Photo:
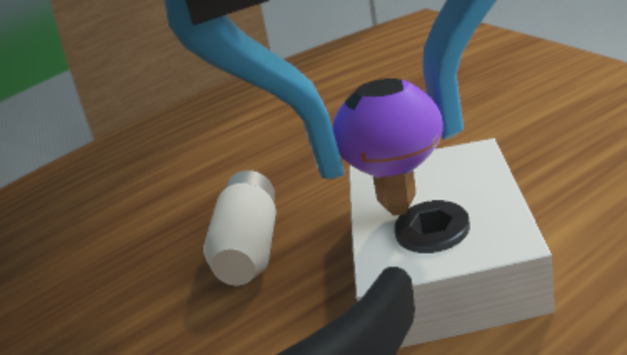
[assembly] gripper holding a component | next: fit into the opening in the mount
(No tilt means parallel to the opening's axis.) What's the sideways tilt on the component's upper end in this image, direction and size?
Right, 3°
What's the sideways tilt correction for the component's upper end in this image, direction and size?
Left, 3°
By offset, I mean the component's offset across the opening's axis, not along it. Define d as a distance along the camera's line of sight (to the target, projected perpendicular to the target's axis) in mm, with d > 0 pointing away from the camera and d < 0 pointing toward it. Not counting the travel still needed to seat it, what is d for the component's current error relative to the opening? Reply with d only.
9
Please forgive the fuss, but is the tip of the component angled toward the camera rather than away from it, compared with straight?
No
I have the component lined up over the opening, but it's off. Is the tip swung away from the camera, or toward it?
Away from the camera.
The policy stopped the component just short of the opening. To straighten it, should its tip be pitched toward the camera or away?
Its tip should be pitched toward the camera.
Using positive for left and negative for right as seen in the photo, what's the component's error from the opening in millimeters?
+8 mm
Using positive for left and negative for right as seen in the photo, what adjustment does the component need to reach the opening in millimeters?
-8 mm
